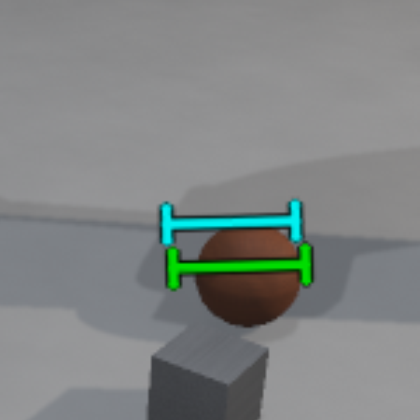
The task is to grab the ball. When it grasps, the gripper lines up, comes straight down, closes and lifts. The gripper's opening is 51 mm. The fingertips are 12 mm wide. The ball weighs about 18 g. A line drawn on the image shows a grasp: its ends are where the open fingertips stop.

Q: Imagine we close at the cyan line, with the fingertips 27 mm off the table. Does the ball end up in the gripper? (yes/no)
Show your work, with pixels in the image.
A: Open fingertips: (166, 224) and (295, 220)
Way in: clear.
Between the pads: nothing. They close 5 mm to the side of it.
Answer: no
